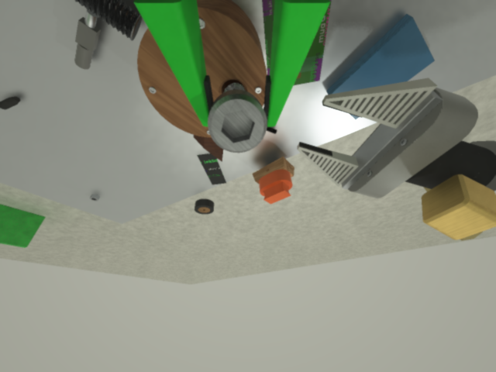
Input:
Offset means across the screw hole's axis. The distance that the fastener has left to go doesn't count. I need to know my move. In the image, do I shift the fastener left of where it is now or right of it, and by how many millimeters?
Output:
Left of it, 1.8 mm
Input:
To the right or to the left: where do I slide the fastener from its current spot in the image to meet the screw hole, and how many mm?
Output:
To the left, 1.8 mm
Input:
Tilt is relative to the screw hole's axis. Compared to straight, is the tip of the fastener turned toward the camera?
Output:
No
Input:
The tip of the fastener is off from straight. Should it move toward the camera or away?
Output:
toward
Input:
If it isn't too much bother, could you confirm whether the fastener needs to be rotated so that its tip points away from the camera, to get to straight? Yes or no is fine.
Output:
No
